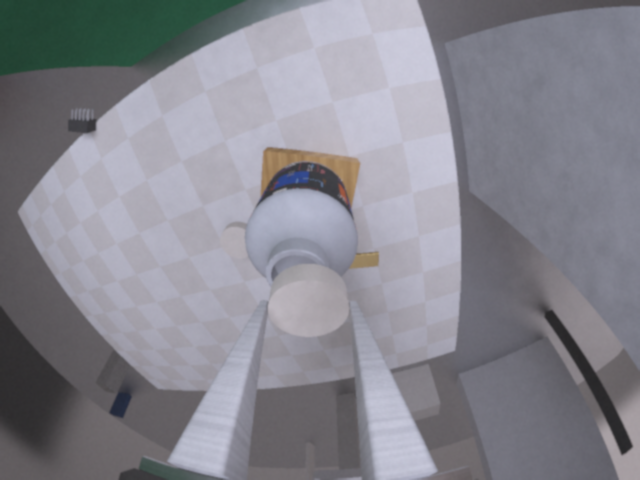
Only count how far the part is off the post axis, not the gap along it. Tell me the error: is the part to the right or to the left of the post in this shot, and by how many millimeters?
To the right, 7.2 millimeters
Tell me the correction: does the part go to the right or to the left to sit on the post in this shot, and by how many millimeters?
To the left, 7.2 millimeters
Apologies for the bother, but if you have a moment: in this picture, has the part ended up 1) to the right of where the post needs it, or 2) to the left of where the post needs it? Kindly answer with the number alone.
1
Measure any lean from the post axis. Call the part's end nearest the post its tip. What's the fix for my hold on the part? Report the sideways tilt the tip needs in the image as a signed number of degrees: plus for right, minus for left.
2.2°
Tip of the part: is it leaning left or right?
Left.
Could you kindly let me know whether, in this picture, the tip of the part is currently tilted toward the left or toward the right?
The tip is tilted toward the left.
